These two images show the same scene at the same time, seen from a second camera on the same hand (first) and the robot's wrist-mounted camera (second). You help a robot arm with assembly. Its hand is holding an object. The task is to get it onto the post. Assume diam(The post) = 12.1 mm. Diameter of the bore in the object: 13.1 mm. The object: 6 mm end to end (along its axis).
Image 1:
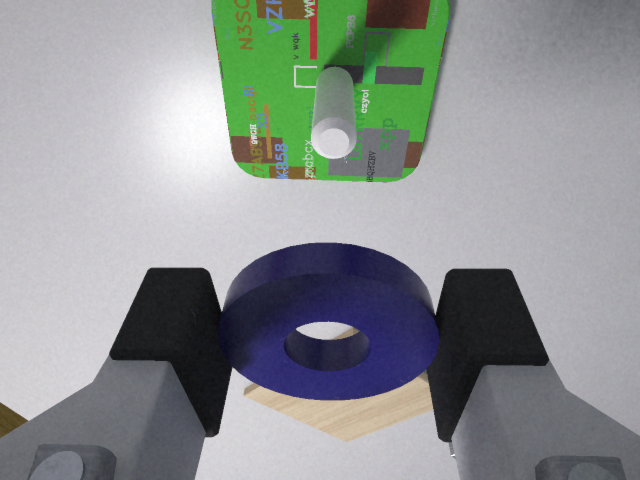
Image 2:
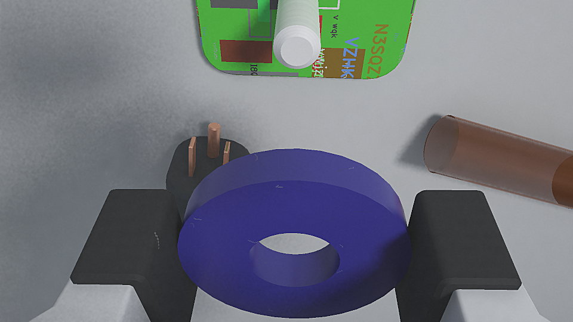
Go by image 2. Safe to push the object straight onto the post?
Yes. It's lined up and straight, so slide it straight on.
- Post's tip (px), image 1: (333,142)
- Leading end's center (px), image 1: (328,316)
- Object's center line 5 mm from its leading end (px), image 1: (327,342)
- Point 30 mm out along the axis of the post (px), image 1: (332,215)
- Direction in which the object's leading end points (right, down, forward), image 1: [0.03, -0.67, 0.74]
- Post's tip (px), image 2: (296,51)
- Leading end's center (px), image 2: (294,228)
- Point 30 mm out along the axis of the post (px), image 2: (294,125)
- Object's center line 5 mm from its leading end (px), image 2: (293,256)
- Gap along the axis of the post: 55.7 mm
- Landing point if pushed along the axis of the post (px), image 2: (298,51)
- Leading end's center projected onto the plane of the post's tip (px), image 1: (331,142)
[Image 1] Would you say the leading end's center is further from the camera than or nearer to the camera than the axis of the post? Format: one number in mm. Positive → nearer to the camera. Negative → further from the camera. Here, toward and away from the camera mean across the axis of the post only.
0.0
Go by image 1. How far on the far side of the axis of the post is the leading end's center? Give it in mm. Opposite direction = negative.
0.0
